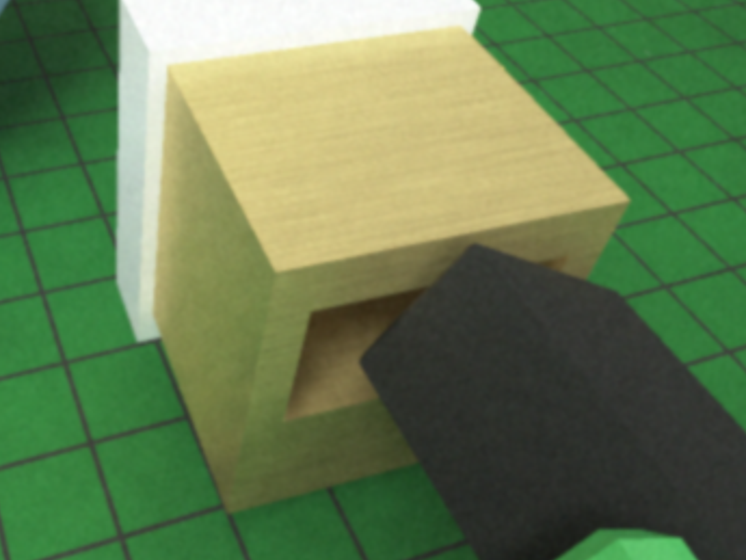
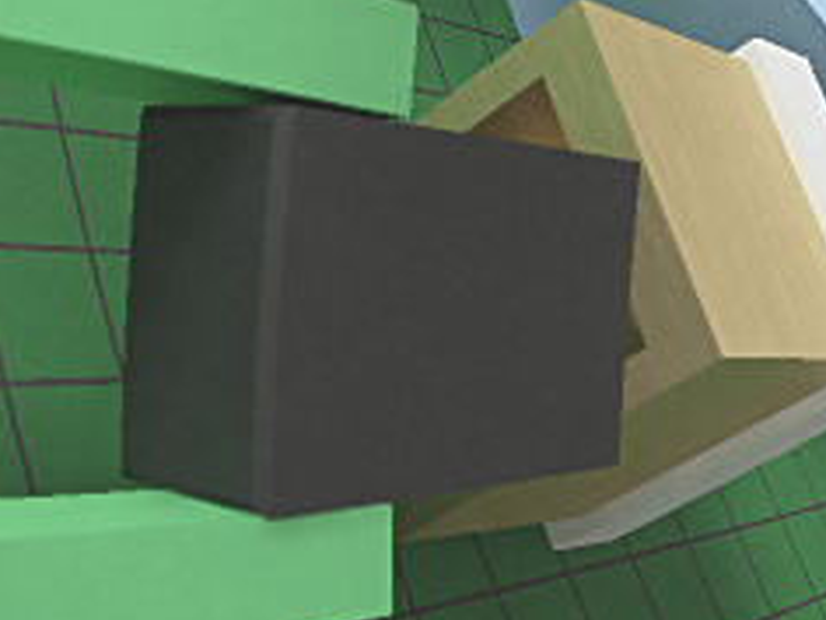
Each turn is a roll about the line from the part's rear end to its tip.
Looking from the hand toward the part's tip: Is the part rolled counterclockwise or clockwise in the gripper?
clockwise
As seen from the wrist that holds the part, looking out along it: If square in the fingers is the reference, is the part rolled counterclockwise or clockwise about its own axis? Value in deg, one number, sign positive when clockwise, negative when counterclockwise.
3
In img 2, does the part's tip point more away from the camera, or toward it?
away
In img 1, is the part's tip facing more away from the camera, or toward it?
away
